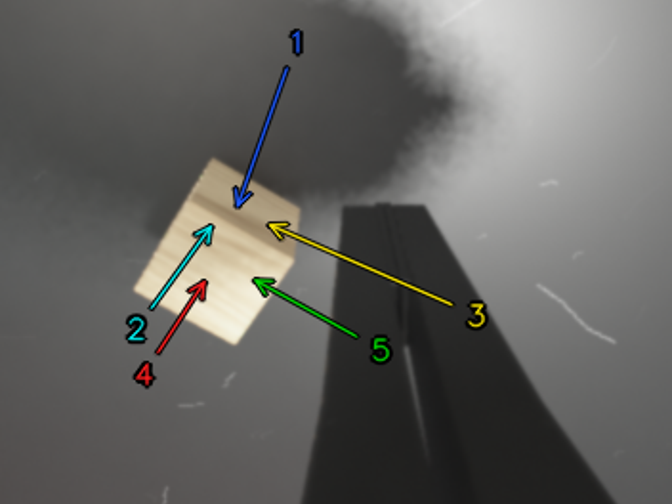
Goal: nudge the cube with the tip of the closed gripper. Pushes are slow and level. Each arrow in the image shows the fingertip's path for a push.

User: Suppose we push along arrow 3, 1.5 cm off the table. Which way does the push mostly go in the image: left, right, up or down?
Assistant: left

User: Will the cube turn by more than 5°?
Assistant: Yes.
